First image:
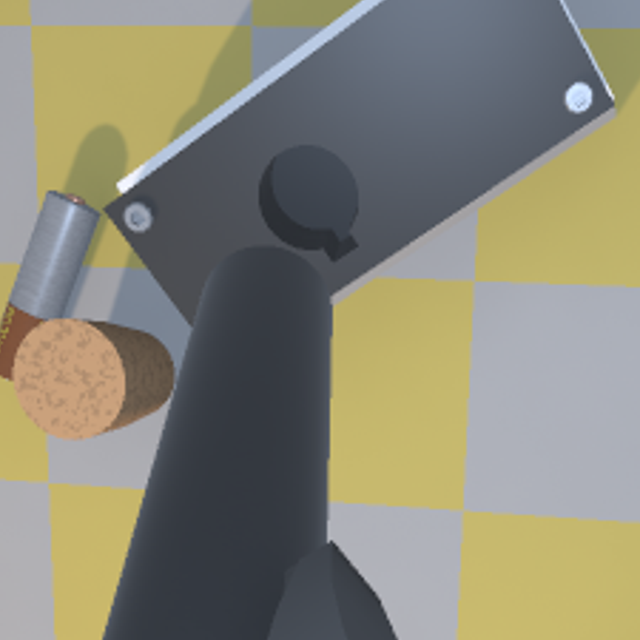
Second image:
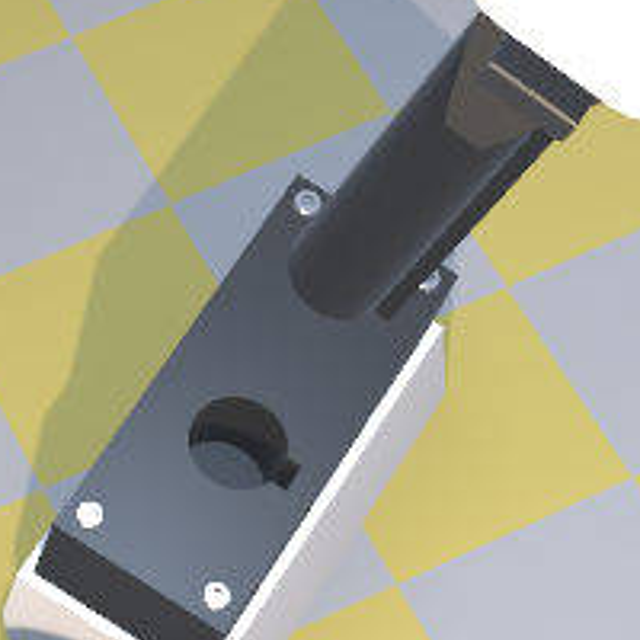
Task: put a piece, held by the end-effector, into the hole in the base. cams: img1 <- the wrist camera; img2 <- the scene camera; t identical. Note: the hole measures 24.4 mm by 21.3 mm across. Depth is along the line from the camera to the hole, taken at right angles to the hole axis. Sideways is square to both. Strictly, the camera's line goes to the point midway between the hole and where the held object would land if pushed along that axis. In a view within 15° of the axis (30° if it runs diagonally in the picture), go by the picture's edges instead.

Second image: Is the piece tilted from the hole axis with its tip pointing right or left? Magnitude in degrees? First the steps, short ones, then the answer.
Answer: Tip at (338, 271)
50 mm back along its center line: (430, 163)
If it were straight, that would be at (401, 142)
The difference has a component of 34.2 px right
At about 5.77 px/mm, that's 34.2 / 5.77 = 5.9 mm
Its back end leans asin(5.9 / 50) = 7° that way, so its tip points left
Answer: left, 7 deg

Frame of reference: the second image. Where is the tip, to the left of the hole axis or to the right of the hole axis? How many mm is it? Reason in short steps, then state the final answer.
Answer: Tip at (338, 271), hole at (238, 443)
Gap along the axis ≈ 84.2 mm
Pushed straight in, it lands at (249, 451)
Its miss has a component of 13.7 px right
Scale that way ≈ 4.8 px/mm
Offset = 13.7 / 4.8 = 2.9 mm
Answer: right, 2.9 mm

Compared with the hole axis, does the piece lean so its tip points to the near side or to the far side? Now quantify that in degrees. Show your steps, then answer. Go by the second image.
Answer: If it were straight, the piece would be seen about 30° from end-on
It's seen about 29° from end-on
Its back end leans 30 - 29 = 1° to the near side, so its tip points to the far side
Answer: far side, 1 deg
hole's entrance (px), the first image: (308, 198)
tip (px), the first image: (267, 311)
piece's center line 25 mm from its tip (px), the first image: (257, 377)
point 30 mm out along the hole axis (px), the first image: (294, 225)
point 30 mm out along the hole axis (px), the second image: (267, 383)
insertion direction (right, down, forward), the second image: [-0.20, 0.46, 0.87]
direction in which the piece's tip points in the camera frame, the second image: [-0.30, 0.39, 0.87]
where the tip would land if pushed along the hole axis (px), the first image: (315, 211)

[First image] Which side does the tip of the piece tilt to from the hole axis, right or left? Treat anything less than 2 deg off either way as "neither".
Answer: left

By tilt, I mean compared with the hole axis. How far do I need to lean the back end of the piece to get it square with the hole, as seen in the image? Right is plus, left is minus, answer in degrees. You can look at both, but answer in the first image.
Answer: -4°

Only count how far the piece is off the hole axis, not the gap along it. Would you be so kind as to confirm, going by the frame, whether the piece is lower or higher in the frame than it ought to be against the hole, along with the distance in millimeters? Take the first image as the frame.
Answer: Lower, 2.6 mm

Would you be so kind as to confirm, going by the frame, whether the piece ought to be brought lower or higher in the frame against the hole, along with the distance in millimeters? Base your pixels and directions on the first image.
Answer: Higher, 2.6 mm
